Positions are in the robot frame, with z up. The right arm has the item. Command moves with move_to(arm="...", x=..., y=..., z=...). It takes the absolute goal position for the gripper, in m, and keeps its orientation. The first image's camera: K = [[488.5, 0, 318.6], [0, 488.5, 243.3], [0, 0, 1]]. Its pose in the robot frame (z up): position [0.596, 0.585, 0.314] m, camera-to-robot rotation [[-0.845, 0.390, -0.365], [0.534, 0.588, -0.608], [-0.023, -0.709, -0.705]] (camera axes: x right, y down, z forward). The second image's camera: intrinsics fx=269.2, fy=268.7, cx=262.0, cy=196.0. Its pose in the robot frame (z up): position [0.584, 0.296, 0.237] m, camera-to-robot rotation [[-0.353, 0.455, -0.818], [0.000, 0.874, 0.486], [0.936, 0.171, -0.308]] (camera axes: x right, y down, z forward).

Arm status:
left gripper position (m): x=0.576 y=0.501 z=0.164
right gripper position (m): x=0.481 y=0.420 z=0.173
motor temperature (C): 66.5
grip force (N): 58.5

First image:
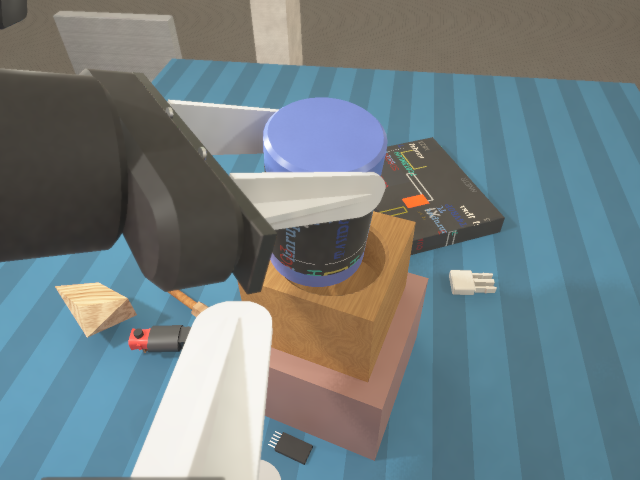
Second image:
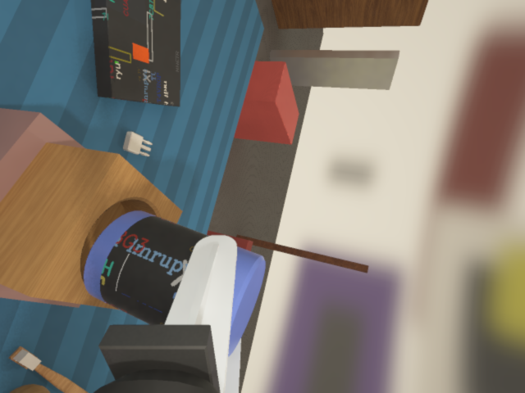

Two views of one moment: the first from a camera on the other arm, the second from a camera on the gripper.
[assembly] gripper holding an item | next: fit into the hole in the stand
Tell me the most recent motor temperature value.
66.5 C
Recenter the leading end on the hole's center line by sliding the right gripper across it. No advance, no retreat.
move_to(arm="right", x=0.472, y=0.424, z=0.173)
